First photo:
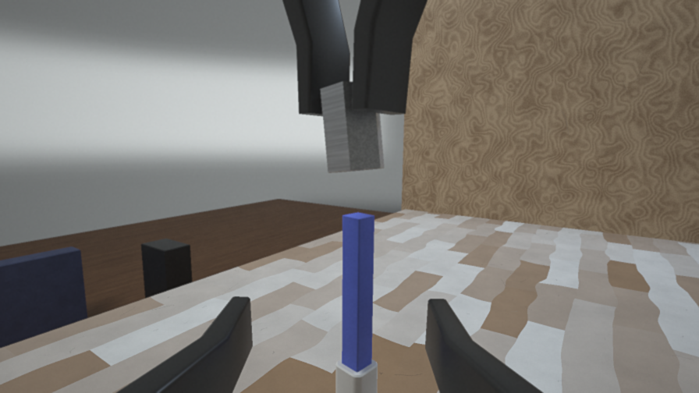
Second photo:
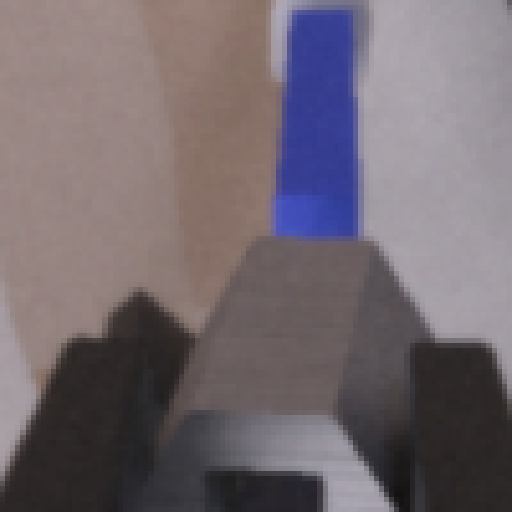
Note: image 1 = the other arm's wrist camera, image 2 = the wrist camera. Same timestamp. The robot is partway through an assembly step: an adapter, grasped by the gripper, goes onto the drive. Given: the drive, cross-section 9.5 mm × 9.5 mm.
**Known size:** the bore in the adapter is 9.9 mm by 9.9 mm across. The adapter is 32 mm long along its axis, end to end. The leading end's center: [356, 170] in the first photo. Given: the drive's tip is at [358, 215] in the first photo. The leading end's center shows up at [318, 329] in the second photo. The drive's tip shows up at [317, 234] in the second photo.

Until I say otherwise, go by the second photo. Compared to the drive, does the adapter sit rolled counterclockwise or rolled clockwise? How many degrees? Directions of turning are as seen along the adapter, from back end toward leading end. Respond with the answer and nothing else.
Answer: 2.2 deg counterclockwise

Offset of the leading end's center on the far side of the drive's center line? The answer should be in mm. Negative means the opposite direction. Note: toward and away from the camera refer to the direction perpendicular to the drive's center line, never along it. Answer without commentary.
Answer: 1.5

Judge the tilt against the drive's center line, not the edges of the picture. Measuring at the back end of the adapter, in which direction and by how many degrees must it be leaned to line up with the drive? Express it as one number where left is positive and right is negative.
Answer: -7.3°
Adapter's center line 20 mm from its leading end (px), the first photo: [352, 119]
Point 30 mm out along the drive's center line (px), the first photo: [359, 140]
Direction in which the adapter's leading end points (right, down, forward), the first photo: [0.09, 0.99, 0.06]
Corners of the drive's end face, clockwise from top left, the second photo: [274, 194], [361, 195], [360, 274], [274, 273]
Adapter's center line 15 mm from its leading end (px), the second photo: [295, 411]
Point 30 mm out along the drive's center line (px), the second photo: [315, 378]
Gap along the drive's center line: 18.2 mm
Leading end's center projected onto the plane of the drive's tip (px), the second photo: [319, 246]
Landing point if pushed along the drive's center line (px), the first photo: [356, 216]
